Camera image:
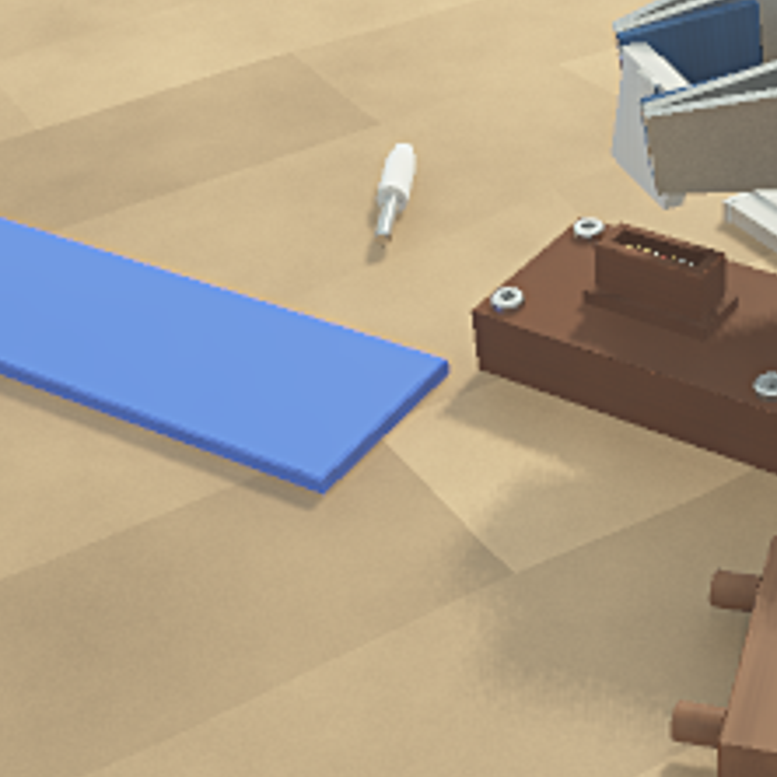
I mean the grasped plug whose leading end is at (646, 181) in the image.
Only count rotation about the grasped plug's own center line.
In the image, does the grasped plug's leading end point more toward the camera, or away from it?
away

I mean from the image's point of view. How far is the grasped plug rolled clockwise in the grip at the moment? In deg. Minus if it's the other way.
-21

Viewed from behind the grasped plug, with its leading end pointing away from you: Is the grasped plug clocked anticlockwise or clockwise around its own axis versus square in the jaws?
anticlockwise

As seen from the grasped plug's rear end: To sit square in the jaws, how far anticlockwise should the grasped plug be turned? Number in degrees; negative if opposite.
-21
